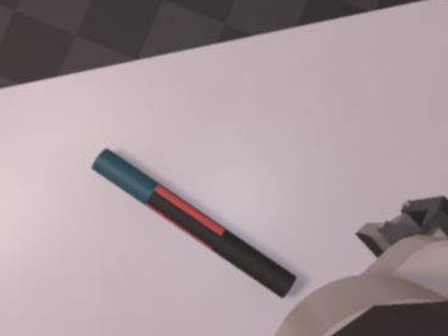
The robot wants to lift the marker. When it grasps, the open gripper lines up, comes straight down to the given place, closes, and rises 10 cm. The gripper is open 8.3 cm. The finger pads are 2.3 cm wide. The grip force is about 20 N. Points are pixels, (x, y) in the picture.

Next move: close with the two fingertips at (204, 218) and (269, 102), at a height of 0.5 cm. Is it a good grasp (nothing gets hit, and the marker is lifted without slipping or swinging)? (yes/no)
no
